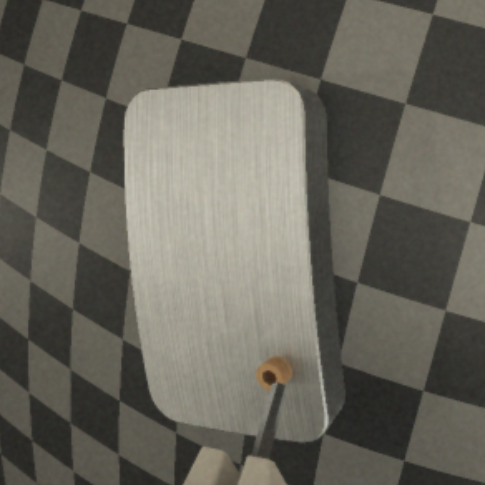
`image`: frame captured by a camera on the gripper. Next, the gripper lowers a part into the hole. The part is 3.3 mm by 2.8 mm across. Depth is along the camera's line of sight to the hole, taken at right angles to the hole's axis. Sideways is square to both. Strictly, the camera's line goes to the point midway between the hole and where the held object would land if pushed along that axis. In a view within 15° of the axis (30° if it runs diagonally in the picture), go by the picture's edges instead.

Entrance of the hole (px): (269, 377)
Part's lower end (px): (279, 387)
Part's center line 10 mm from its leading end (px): (269, 422)
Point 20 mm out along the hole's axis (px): (224, 417)
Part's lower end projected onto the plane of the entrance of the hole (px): (285, 381)
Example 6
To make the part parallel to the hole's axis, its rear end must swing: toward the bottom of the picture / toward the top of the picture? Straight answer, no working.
Up
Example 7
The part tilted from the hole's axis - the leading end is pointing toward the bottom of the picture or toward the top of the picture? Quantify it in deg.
20 degrees up
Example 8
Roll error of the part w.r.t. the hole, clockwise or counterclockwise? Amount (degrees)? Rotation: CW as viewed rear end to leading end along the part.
Unclear from this view: probably between 11 degrees clockwise and 21 degrees counterclockwise. I'd look again from closer, or from another side.
